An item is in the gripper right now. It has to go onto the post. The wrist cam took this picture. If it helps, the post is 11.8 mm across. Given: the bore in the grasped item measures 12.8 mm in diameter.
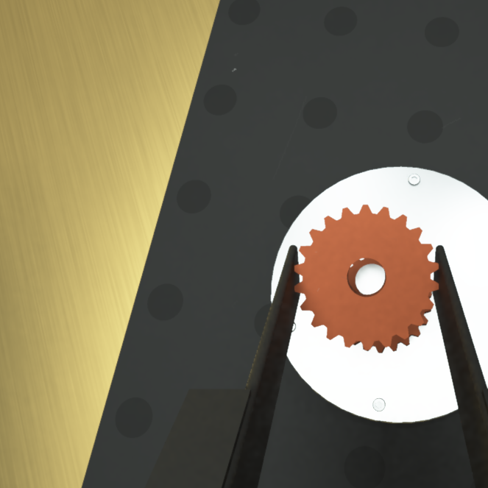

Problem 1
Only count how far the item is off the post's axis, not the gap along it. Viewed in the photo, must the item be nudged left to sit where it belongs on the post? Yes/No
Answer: No
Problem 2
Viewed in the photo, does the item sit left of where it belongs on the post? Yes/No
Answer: Yes
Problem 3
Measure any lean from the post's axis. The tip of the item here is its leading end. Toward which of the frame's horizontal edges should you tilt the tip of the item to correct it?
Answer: Toward the bottom edge
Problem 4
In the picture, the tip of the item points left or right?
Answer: left
